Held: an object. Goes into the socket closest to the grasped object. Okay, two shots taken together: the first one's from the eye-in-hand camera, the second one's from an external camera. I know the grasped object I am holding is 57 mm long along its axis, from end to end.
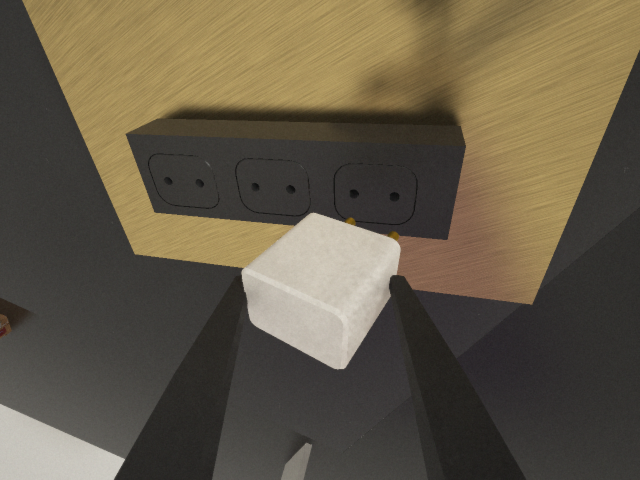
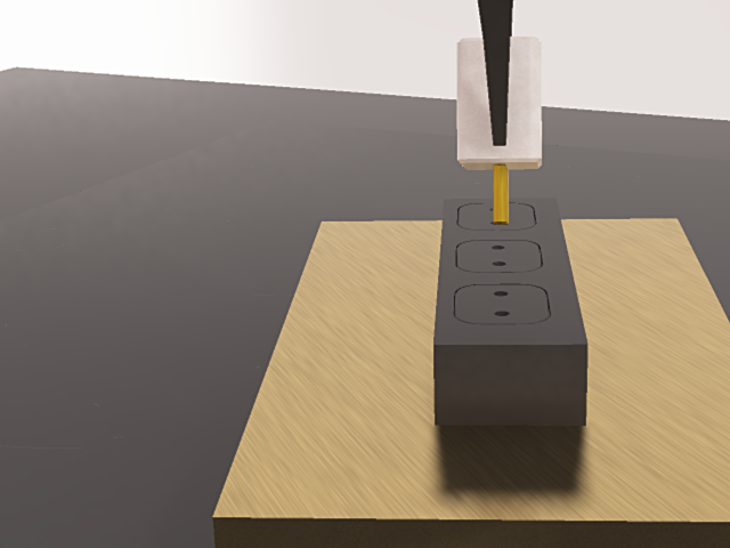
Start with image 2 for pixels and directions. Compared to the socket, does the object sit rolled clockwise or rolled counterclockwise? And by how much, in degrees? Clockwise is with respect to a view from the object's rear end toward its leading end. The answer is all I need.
clockwise, 3 degrees
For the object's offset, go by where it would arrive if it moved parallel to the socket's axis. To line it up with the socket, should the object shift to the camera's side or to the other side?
the other side
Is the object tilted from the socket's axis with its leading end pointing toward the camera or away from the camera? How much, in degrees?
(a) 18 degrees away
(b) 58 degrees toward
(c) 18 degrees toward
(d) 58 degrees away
c
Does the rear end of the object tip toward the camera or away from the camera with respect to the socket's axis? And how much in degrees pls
away, 18 degrees
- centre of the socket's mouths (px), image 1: (373, 195)
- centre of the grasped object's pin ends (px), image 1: (372, 228)
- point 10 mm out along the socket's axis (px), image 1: (371, 205)
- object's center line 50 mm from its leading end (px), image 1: (303, 306)
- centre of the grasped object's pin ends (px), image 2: (501, 224)
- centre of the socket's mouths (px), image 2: (501, 303)
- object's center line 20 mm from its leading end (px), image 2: (500, 161)
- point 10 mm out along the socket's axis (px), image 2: (501, 274)
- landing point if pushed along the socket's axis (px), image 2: (500, 306)
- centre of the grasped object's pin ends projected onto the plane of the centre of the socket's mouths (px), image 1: (379, 196)
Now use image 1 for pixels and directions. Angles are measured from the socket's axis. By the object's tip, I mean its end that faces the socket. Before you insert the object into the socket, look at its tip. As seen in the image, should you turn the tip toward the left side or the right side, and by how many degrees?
The left side, 18 degrees
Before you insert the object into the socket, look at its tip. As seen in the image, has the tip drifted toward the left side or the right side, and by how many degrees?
The right side, 18 degrees
